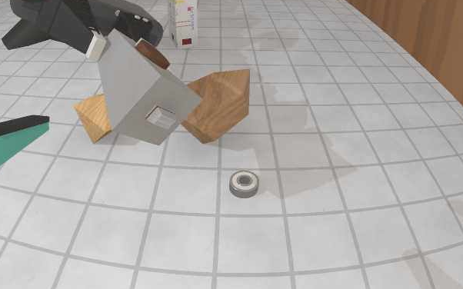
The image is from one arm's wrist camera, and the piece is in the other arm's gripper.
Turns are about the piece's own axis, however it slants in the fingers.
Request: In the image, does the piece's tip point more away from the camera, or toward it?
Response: Toward
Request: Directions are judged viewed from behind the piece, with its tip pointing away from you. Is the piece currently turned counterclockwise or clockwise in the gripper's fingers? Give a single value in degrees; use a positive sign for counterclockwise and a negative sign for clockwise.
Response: +14
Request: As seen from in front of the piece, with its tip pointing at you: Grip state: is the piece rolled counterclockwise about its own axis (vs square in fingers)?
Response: No
